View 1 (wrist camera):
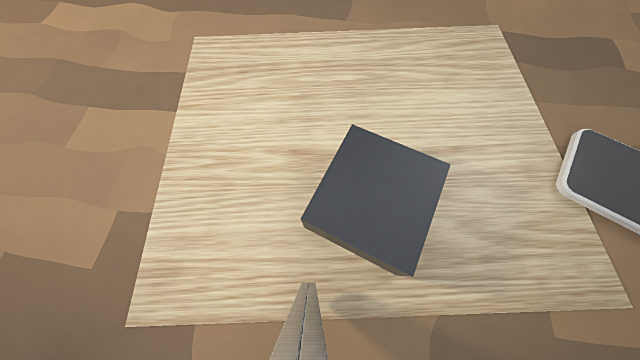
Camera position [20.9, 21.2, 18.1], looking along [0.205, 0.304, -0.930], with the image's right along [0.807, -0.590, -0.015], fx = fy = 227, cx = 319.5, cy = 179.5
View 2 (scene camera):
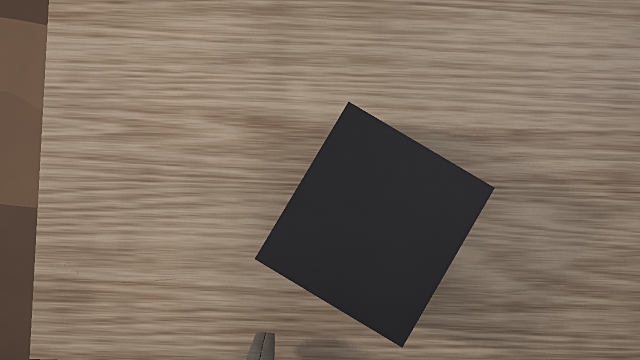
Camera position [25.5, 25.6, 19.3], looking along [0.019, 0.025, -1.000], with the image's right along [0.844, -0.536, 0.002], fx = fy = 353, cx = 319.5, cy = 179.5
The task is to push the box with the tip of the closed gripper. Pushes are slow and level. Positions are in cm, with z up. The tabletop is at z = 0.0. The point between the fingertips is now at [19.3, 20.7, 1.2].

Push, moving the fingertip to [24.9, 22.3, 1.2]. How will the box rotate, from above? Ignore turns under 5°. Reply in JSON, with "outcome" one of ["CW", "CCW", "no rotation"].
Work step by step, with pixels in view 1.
The push goes from [308, 290] to [358, 222].
In view 1, it goes mostly up.
The center of mass is at [373, 197].
The push's line passes through the center of mass.
Pushing up, through the center of mass, slides it with almost no turn.
Answer: {"outcome": "no rotation"}
